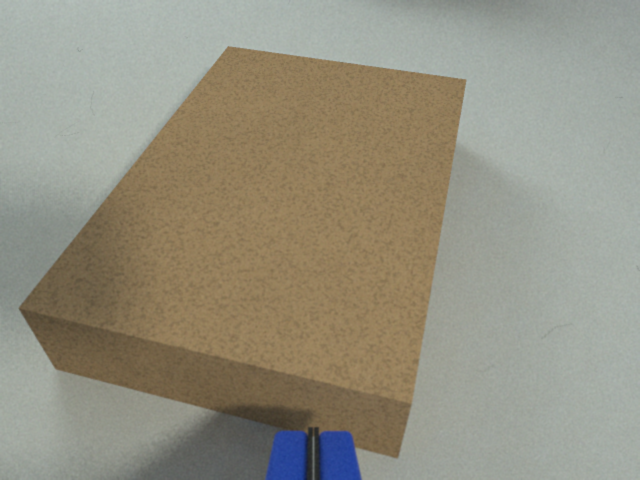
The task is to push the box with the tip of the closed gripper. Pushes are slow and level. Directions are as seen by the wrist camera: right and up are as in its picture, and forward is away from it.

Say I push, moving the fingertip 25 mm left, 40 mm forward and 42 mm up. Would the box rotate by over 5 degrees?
Yes.

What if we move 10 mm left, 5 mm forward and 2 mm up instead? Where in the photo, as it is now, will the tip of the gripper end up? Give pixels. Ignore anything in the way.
[268, 431]

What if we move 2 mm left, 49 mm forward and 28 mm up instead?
[308, 292]

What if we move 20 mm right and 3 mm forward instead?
[406, 445]
